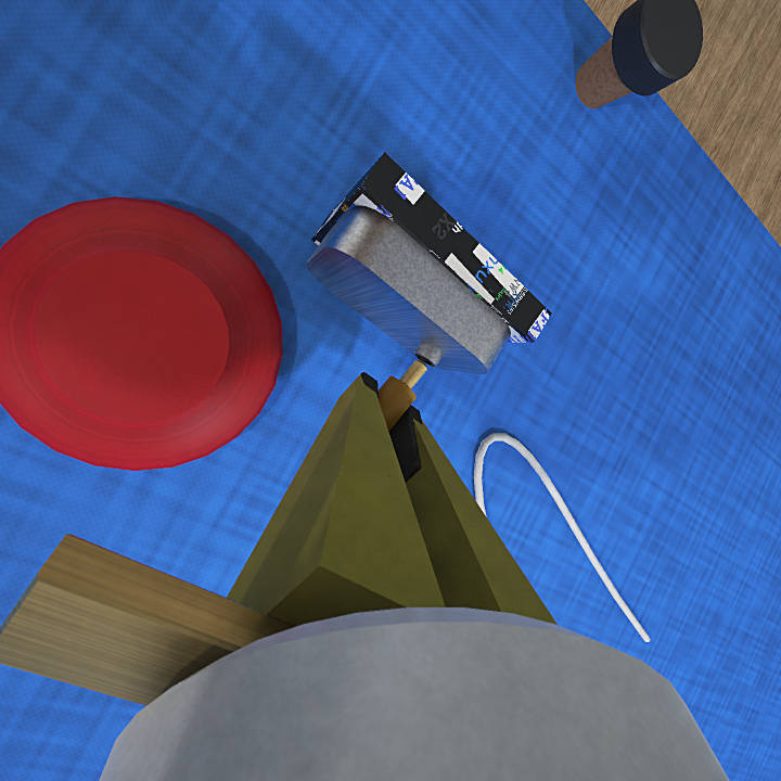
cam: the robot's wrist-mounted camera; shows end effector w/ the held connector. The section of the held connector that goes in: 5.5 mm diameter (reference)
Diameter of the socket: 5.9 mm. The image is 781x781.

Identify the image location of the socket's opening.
[424, 360]

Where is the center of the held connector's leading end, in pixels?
[422, 363]

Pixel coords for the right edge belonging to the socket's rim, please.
[431, 364]

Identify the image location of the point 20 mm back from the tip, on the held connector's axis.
[387, 406]

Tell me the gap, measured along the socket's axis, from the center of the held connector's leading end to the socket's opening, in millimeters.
1 mm

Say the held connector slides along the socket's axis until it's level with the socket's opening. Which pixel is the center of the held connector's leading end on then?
[424, 360]

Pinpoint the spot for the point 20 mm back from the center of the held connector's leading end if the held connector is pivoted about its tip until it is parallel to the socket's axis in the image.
[392, 410]

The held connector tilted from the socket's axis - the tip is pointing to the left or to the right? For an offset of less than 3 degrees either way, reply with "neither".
right

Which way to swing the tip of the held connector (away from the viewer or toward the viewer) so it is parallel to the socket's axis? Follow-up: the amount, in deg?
toward, 3 degrees
